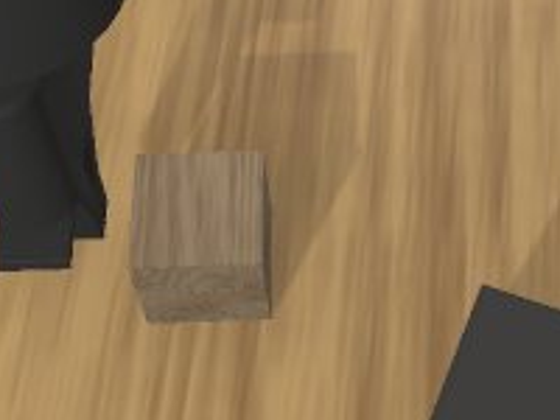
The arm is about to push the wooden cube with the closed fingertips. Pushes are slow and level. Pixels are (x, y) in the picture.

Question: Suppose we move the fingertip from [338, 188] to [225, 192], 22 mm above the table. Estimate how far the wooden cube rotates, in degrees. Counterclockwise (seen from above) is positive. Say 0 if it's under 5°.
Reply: 18
